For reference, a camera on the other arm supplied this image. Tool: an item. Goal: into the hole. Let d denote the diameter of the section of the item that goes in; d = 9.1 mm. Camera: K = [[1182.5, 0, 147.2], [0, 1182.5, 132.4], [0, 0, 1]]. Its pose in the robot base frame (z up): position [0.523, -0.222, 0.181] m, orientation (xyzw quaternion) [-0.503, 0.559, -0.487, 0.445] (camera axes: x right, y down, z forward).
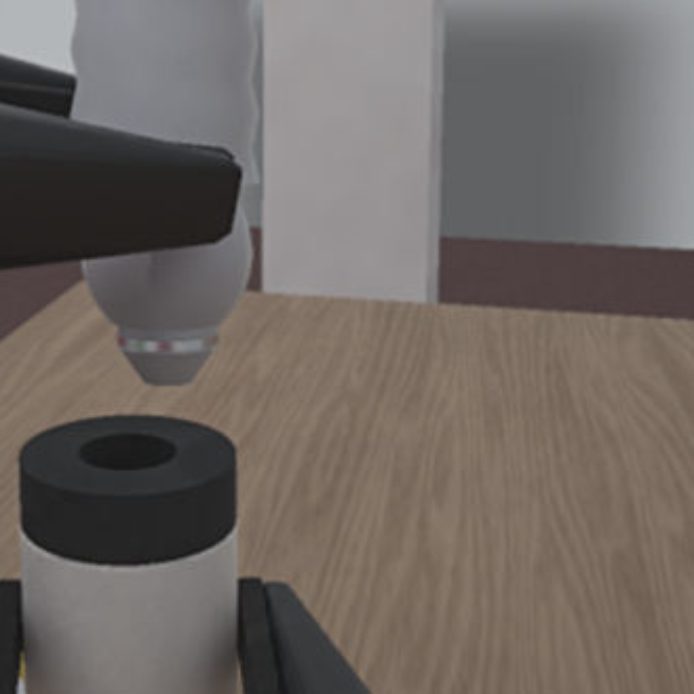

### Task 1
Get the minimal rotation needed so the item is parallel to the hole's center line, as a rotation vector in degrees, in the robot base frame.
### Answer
[0, -5, 0]
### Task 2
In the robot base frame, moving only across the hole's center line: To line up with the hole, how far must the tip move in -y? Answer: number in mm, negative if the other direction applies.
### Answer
-3.2
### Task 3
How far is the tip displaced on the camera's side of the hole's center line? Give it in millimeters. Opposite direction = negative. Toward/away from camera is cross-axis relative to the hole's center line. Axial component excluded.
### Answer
6.6
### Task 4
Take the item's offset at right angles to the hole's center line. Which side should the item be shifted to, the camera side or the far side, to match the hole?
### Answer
The far side, 6.6 mm.
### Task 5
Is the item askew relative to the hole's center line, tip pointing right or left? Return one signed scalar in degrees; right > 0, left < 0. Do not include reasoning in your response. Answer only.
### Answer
0
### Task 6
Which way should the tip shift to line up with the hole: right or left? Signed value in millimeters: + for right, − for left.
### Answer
-3.9
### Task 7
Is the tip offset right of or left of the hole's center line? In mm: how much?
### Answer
3.9 mm right
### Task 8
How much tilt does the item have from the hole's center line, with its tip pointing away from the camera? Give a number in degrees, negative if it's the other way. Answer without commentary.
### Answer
-5
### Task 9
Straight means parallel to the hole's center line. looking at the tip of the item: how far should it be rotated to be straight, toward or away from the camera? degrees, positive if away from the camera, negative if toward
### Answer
+5°
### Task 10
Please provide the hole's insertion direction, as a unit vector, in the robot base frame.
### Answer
[-0.03, 0.00, -1.00]
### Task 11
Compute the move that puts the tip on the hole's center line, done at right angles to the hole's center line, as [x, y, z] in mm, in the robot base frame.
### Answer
[6.9, 3.2, -0.2]
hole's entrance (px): (127, 451)
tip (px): (168, 380)
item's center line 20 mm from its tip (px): (165, 158)
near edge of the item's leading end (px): (168, 386)
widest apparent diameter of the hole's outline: 100 px
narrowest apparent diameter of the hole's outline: 37 px
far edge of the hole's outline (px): (128, 433)
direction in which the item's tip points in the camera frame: [0.01, 1.00, 0.02]
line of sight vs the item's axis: 77°
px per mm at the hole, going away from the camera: 3.8
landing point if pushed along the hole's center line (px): (169, 477)
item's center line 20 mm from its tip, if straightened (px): (165, 159)
